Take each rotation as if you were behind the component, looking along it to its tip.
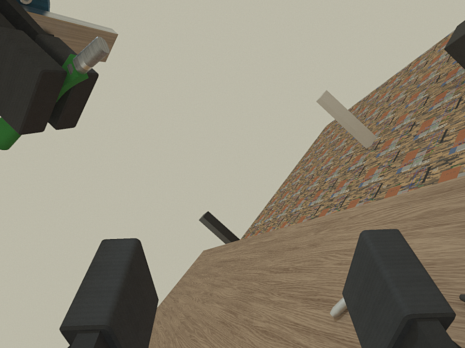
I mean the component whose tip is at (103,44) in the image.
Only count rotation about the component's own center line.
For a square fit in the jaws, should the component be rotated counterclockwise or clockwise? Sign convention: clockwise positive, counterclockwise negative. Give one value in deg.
+10
